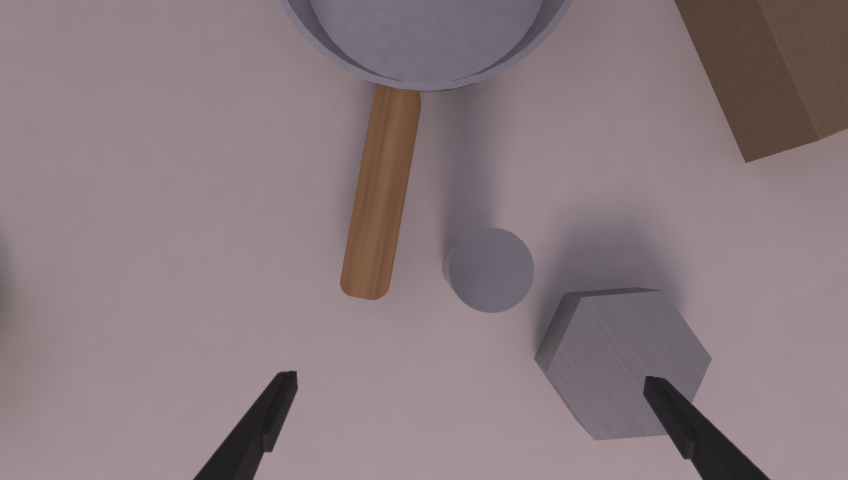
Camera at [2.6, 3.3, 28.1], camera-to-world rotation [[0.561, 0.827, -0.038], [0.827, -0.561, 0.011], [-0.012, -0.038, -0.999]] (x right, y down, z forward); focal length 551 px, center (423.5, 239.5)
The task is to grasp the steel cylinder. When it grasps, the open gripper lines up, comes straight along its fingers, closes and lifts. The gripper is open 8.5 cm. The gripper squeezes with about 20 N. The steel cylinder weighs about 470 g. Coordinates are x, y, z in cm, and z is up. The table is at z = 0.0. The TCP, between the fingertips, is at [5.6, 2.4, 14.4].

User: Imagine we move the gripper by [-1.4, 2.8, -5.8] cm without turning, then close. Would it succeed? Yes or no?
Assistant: Yes
